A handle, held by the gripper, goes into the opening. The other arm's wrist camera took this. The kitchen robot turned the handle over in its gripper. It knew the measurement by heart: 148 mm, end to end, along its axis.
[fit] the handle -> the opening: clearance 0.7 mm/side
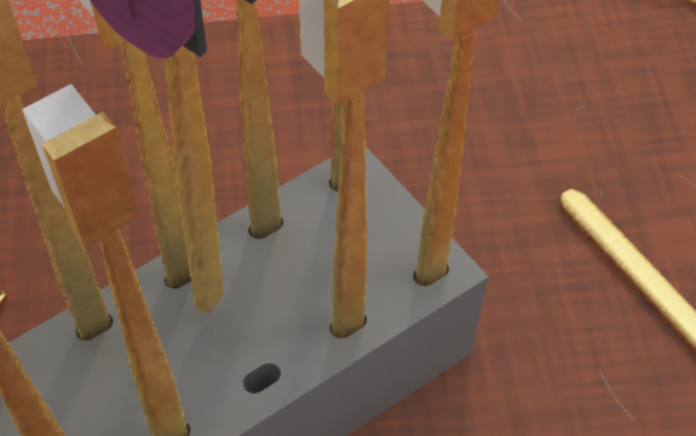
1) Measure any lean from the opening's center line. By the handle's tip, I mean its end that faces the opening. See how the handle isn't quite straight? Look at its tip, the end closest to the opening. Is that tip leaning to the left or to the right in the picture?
Left
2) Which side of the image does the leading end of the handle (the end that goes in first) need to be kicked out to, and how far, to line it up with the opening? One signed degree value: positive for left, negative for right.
-2°
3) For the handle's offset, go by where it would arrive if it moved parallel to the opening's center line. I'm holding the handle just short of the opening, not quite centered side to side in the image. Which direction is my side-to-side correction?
Rightward.
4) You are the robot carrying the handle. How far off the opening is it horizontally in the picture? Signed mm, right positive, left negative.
-10.0 mm
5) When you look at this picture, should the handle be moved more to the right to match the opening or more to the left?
right
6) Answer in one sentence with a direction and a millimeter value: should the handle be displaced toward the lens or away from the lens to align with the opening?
It should be displaced 20.8 mm toward the lens.
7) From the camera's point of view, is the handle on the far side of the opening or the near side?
The far side
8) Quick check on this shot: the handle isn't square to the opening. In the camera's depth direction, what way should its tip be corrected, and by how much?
Toward the camera, 4°
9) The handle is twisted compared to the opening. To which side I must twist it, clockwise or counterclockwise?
Clockwise
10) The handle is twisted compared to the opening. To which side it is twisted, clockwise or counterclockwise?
Counterclockwise
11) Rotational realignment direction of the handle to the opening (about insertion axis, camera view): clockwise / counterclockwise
clockwise
